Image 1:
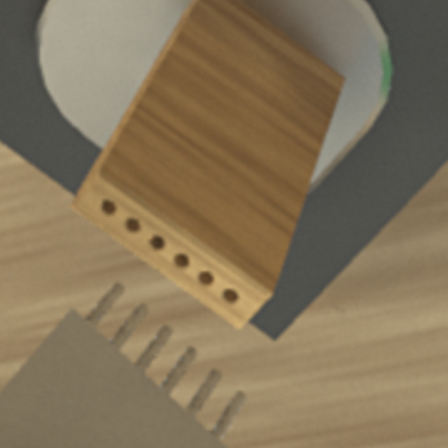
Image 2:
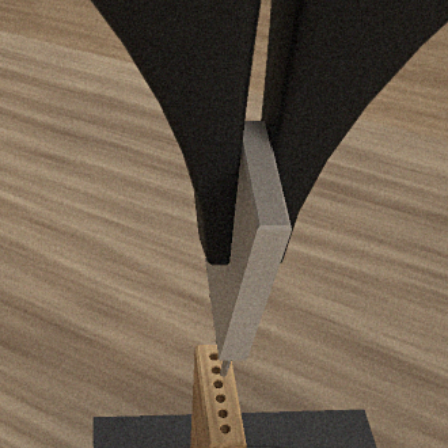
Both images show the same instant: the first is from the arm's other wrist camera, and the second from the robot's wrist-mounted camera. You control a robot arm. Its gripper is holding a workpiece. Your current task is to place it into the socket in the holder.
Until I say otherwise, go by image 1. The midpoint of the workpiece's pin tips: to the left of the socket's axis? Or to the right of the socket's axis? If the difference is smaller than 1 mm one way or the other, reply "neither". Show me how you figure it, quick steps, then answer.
Tip at (179, 341), socket at (169, 252)
Gap along the axis ≈ 8.3 mm
Pushed straight in, it lands at (205, 277)
Its miss has a component of 43.6 px to the right
Scale that way ≈ 11.94 px/mm
Offset = 43.6 / 11.94 = 3.7 mm
Final answer: right
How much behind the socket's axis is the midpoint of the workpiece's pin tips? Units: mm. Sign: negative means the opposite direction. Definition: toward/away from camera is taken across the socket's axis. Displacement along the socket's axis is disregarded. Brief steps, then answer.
Image 1: tip at (179, 341), socket at (169, 252)
Image 2: tip at (217, 333), socket at (219, 390)
Let g be the gap along the axis, d the offset away from image 1's camera, and s the offset to the right in image 1
s ≈ 3.7 mm
In image 1 it looks 5.8 mm out along the axis: 0.64 g + 0.77 d - 0.02 s = 5.8
In image 2 it looks -0.9 mm across the axis (right is positive): 0.91 d - 0.42 s = -0.9
Solving: g = 8.3 mm, d = 0.7 mm
Final answer: +0.7
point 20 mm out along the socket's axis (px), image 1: (93, 416)
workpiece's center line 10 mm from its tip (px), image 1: (121, 421)
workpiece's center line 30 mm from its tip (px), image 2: (256, 191)
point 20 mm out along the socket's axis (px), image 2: (226, 295)
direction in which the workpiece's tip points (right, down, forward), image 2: [0.00, 0.64, 0.77]
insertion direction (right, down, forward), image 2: [0.08, 0.75, 0.66]
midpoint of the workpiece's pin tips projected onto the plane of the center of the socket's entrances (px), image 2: (214, 370)
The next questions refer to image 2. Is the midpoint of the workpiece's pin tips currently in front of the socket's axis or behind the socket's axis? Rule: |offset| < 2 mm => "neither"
behind
